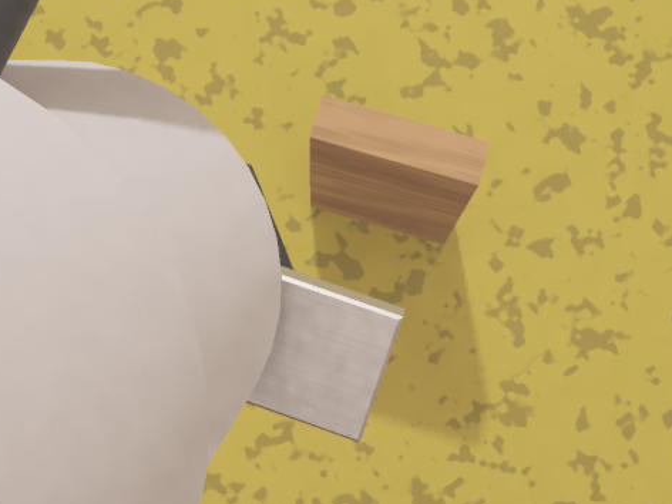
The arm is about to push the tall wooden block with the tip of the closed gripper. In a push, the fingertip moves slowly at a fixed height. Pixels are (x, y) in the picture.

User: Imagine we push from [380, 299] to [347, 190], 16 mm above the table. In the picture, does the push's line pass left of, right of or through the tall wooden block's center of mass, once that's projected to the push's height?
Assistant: Left of it

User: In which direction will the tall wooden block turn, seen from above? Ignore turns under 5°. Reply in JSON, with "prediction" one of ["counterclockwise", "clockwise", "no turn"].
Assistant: {"prediction": "clockwise"}
